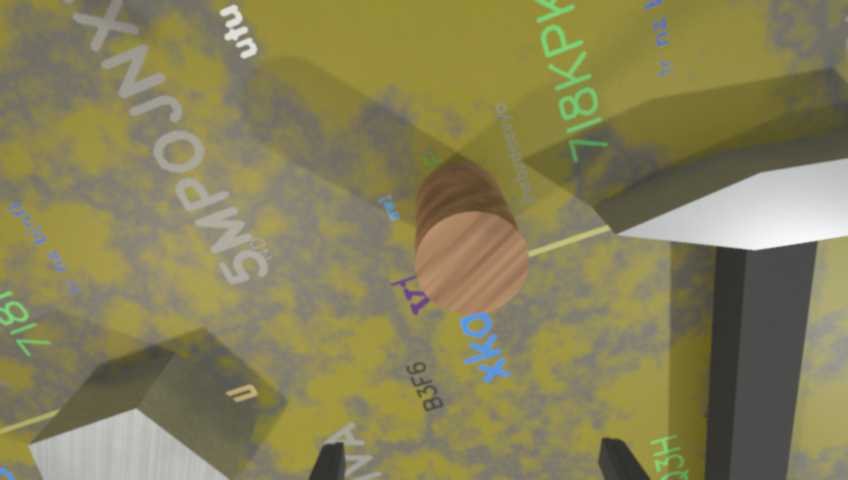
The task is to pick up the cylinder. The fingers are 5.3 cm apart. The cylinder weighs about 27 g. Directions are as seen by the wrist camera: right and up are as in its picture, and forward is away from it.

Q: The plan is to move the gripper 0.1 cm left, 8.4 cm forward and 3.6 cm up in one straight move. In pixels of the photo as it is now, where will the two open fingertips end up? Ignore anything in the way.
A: (376, 262) and (521, 260)

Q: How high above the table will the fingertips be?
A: 1.5 cm

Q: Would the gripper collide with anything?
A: No

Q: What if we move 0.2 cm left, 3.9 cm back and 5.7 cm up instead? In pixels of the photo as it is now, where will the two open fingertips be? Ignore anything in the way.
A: (286, 148) and (675, 143)

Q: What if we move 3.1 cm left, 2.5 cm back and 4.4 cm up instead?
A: (131, 244) and (459, 239)

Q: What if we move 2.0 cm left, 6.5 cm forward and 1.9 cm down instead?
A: (314, 432) and (475, 429)

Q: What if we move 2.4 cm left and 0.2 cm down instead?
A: (227, 462) and (481, 458)
